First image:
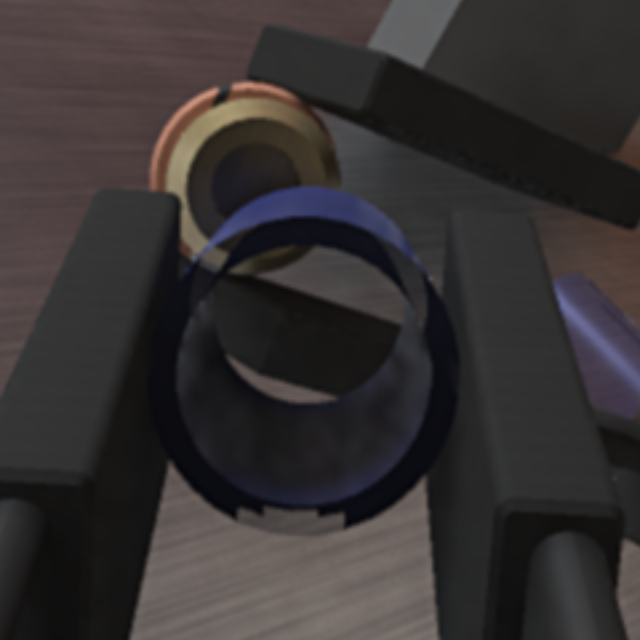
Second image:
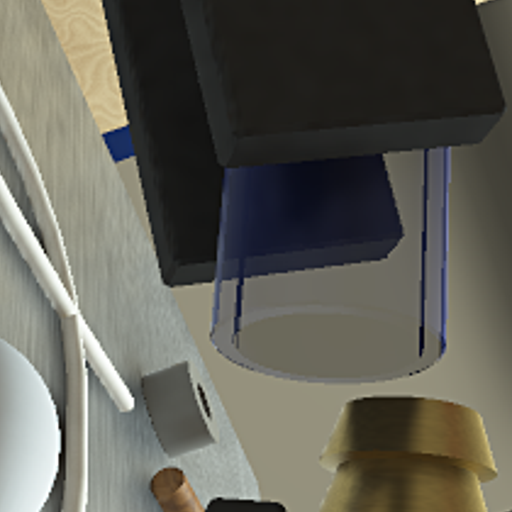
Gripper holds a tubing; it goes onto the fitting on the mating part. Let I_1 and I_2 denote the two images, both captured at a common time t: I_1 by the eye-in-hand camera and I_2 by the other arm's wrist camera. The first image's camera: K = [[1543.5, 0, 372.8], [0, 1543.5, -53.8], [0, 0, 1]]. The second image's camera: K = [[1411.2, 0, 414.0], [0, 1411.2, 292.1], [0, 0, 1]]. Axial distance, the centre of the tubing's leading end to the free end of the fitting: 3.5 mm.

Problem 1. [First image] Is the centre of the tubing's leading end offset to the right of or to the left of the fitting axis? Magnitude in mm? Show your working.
Leading end at (308, 305), fitting at (256, 188)
Gap along the axis ≈ 3.5 mm
Pushed straight on, it lands at (305, 300)
Its miss has a component of 50.1 px to the right
Scale that way ≈ 10.98 px/mm
Offset = 50.1 / 10.98 = 4.6 mm
So: Right, 4.6 mm
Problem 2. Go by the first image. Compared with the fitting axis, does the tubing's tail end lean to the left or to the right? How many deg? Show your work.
Leading end at (308, 305)
30 mm back along its center line: (304, 363)
If it were straight, that would be at (343, 356)
The difference has a component of 38.4 px to the left
At about 14.36 px/mm, that's 38.4 / 14.36 = 2.7 mm
Its tail end leans asin(2.7 / 30) = 5° that way, so its leading end points to the right
So: Left, 5 degrees
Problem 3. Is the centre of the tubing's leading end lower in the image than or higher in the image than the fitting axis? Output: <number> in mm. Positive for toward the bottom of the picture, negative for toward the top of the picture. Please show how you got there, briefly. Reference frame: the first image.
Leading end at (308, 305), fitting at (256, 188)
Gap along the axis ≈ 3.5 mm
Pushed straight on, it lands at (305, 300)
Its miss has a component of 113.4 px toward the bottom of the picture
Scale that way ≈ 11.15 px/mm
Offset = 113.4 / 11.15 = 10.2 mm
So: 10.2
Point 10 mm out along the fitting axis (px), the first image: (261, 193)
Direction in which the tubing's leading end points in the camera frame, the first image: [-0.03, 0.10, 0.99]
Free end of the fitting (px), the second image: (412, 412)
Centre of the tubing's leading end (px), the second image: (328, 347)
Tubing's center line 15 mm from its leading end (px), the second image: (336, 195)
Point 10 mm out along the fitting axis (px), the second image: (419, 310)
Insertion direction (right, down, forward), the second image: [-0.07, 0.95, -0.31]
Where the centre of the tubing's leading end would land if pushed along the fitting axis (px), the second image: (324, 386)
